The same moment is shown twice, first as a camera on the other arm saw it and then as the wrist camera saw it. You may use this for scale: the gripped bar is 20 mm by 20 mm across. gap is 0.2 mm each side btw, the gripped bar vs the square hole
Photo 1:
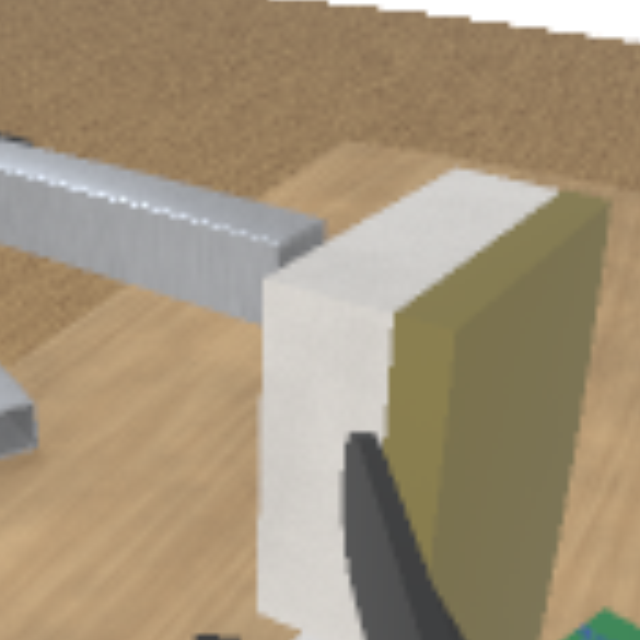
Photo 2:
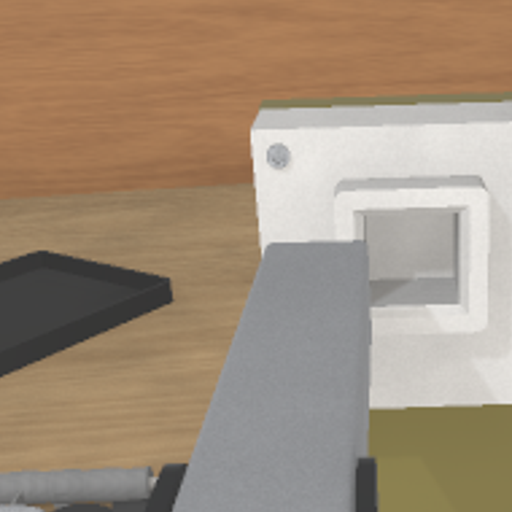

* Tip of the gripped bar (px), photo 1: (300, 274)
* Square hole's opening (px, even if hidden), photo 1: (329, 332)
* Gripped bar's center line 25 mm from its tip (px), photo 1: (205, 246)
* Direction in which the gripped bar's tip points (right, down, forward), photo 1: [0.80, 0.30, -0.53]
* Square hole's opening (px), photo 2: (412, 263)
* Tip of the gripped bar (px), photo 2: (319, 291)
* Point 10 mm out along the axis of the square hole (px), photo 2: (414, 279)
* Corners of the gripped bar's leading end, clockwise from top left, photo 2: (264, 243), (367, 240), (371, 336), (272, 339)
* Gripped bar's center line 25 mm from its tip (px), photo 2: (311, 336)
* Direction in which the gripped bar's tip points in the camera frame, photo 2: [-0.02, -0.44, 0.90]
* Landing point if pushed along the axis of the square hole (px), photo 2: (323, 261)
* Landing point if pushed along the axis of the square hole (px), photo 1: (376, 294)

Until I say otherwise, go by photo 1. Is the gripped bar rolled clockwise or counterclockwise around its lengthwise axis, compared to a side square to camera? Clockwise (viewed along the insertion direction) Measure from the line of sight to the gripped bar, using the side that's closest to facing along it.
Clockwise

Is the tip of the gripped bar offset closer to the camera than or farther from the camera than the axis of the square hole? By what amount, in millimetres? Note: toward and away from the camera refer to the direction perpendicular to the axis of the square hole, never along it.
16 mm farther

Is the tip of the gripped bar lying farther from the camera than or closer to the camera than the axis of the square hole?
Farther

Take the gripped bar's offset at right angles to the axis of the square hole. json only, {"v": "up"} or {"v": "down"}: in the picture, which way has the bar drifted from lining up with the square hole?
{"v": "up"}

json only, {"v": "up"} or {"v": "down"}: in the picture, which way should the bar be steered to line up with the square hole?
{"v": "down"}

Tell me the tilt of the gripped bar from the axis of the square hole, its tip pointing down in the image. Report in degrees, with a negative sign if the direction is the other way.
1
